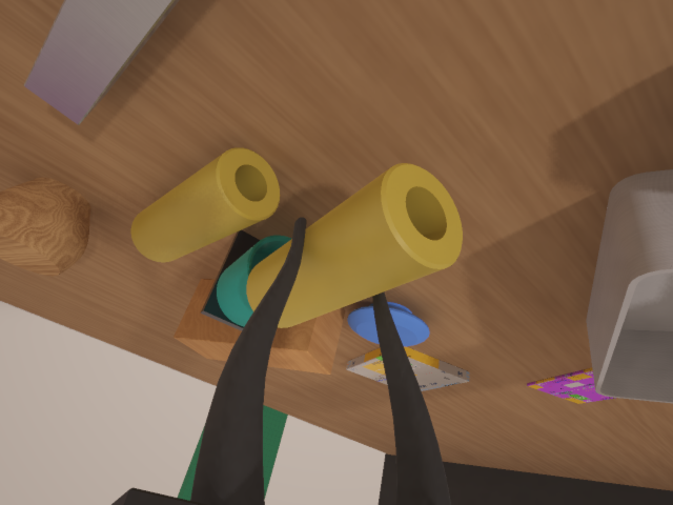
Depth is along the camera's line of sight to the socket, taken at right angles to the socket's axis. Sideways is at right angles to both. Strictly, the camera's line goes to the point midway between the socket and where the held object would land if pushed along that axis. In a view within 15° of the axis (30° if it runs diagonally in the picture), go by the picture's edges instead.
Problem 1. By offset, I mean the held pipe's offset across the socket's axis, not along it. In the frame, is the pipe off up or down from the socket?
down
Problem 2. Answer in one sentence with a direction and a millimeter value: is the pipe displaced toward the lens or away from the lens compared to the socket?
It is displaced 13.9 mm toward the lens.
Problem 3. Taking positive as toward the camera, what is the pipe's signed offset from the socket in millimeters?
+13.9 mm
